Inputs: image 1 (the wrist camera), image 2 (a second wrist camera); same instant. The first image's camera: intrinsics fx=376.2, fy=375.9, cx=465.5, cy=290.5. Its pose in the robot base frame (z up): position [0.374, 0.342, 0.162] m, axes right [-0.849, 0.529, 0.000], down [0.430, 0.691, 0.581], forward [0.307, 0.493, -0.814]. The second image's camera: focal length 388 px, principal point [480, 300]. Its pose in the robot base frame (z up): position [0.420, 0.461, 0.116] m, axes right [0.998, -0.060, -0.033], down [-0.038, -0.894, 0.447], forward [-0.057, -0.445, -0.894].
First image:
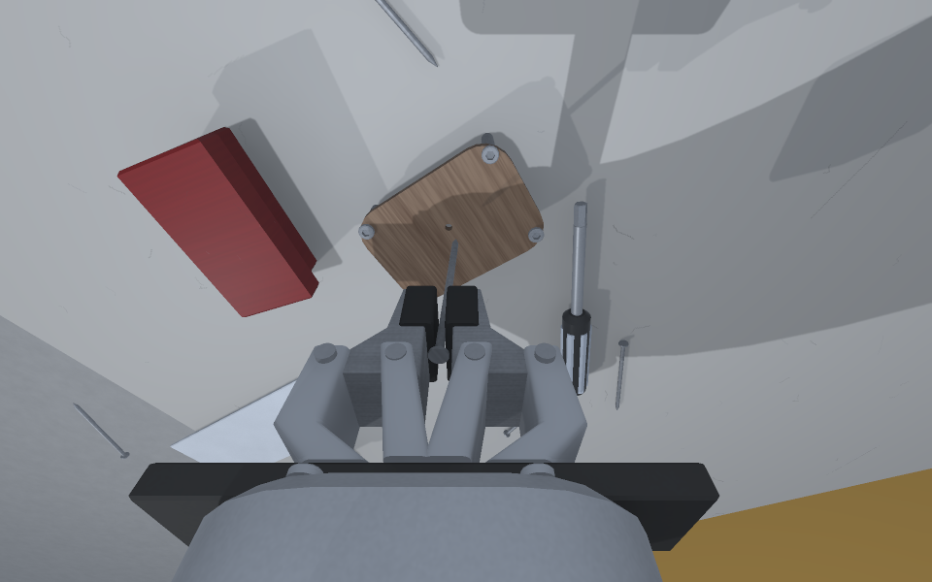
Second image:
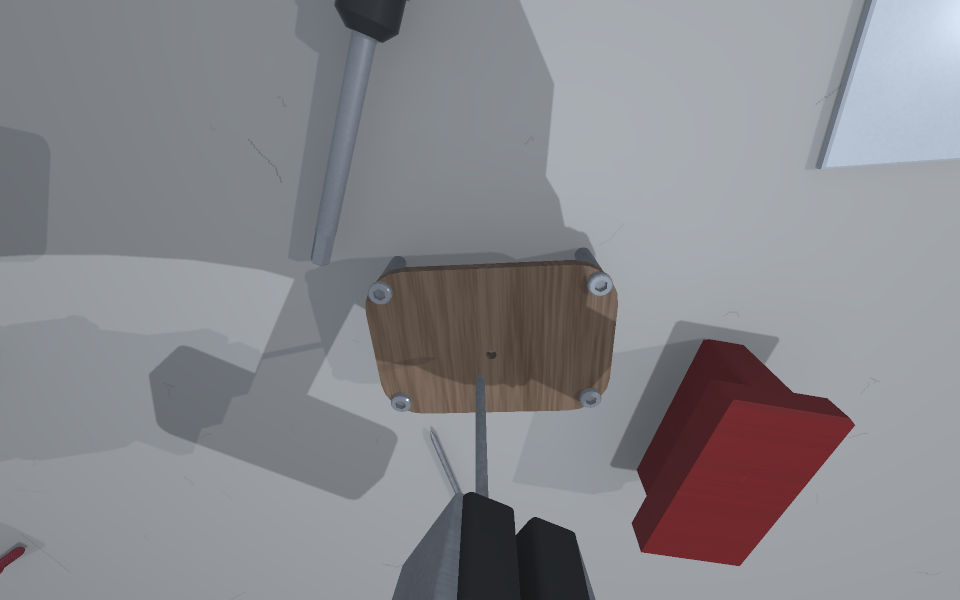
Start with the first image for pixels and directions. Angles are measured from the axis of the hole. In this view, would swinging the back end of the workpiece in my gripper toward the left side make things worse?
Yes

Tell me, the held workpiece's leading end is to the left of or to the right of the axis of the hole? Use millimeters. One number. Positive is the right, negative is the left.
+3.2

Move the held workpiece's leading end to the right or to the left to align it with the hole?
left
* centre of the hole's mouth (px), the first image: [448, 227]
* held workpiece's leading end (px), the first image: [455, 239]
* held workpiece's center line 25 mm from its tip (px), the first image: [450, 274]
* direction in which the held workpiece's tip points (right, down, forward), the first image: [0.05, -0.58, 0.81]
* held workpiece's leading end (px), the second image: [480, 373]
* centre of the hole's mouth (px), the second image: [491, 354]
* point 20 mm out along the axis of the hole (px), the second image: [490, 401]
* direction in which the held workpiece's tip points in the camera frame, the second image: [-0.01, -0.47, 0.88]
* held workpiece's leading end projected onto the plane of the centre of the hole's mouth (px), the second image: [481, 350]
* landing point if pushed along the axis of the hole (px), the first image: [456, 227]

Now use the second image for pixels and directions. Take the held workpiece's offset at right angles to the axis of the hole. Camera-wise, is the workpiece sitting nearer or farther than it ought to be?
nearer

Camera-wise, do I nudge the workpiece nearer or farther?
farther
